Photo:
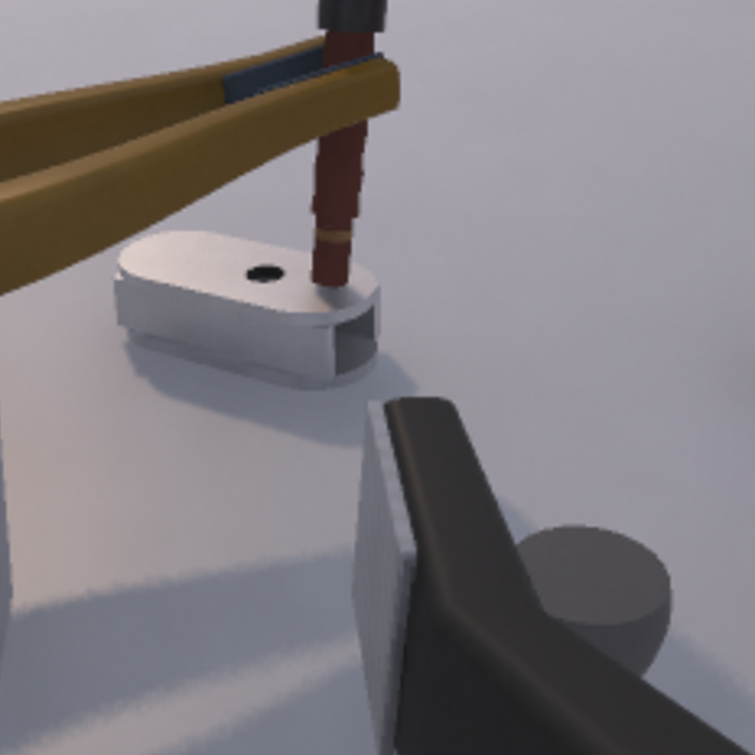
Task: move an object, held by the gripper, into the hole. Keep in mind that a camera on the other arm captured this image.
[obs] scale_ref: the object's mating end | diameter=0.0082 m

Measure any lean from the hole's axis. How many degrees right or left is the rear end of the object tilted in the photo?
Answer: 7° right.
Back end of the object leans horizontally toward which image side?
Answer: Right
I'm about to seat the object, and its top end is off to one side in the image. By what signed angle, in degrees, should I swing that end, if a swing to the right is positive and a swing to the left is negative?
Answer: -7°
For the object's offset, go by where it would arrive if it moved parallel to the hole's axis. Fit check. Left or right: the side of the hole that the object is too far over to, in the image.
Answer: Right
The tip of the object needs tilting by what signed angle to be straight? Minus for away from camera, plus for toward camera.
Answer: -9°
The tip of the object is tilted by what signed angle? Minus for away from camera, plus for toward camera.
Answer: +9°
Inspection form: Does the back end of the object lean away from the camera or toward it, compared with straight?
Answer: The back end leans 9° away from the camera.
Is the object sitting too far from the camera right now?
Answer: No
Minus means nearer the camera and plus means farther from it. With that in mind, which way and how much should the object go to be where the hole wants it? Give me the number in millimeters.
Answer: +8.4 mm
